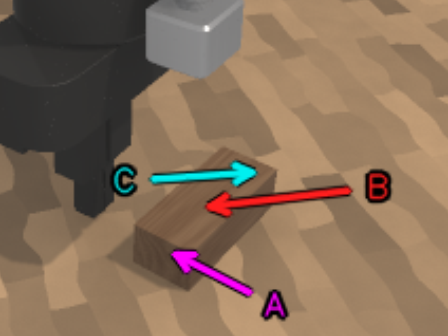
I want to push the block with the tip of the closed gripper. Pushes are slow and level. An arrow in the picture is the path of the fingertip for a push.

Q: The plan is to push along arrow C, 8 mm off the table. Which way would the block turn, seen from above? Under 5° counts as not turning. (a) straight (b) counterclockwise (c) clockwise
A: c

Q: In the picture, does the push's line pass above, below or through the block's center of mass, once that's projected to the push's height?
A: Above it

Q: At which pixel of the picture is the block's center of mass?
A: (206, 214)

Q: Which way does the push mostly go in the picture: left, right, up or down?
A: right
